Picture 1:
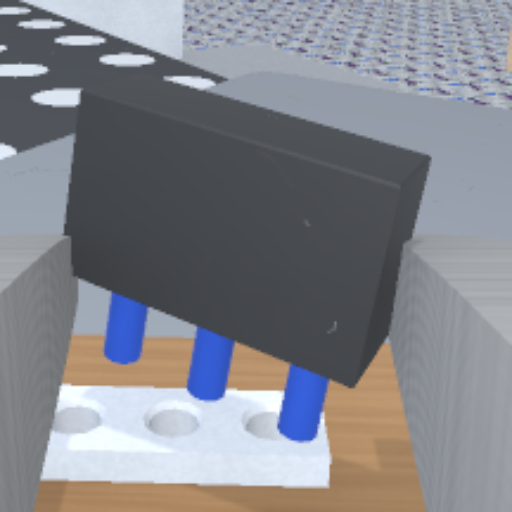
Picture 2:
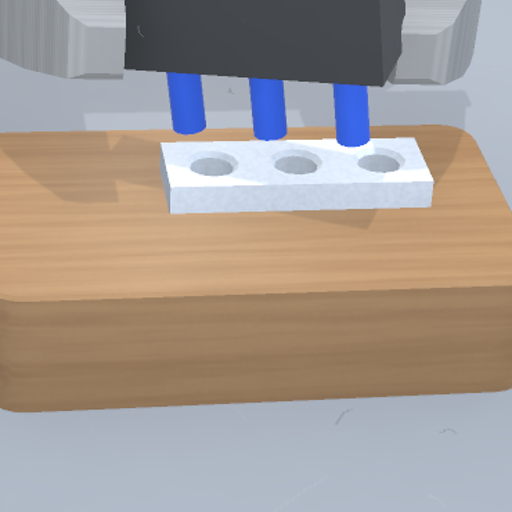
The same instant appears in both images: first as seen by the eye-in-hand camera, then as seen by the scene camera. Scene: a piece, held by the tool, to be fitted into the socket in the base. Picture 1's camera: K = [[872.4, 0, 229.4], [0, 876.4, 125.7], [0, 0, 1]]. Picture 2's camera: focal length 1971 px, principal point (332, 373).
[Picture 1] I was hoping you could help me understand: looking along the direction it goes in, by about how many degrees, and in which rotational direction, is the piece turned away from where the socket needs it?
26° clockwise
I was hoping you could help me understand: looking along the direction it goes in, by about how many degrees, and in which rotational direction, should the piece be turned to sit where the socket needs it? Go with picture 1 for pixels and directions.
26° counterclockwise
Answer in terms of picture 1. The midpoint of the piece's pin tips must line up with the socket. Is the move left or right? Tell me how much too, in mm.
3.8 mm left
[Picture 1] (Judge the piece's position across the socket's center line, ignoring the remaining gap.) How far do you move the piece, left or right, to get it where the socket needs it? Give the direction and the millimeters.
3.8 mm left
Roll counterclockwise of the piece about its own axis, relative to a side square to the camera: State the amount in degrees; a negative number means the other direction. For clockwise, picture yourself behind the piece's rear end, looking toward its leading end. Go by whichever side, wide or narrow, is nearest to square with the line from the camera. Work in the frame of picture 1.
-21
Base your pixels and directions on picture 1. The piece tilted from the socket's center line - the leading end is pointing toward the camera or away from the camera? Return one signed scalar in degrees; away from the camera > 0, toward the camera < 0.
1
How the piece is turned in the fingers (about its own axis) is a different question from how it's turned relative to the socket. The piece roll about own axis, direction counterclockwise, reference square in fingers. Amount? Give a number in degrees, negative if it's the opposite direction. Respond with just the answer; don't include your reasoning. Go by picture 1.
-26
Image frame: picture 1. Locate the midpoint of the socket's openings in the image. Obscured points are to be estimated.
(173, 418)
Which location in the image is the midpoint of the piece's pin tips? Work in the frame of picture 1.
(206, 389)
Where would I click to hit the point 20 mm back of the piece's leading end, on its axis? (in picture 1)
(233, 238)
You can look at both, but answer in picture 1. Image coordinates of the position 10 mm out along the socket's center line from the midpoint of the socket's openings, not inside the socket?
(175, 345)
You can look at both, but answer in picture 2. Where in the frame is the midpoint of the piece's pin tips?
(270, 132)
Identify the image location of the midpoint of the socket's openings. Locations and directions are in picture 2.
(296, 161)
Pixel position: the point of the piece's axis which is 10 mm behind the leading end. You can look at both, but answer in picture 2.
(264, 67)
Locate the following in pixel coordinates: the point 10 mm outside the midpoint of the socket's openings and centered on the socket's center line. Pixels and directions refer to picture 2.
(300, 97)
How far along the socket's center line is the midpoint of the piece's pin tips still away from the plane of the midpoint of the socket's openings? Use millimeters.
4.4 mm
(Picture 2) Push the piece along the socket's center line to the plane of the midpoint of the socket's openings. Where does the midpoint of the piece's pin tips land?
(268, 160)
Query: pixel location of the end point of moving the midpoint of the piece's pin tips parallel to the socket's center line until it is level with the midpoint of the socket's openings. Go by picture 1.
(205, 421)
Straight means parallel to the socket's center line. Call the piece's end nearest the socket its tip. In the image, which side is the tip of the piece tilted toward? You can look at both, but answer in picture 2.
Right
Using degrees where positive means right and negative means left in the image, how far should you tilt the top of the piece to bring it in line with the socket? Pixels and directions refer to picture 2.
8°
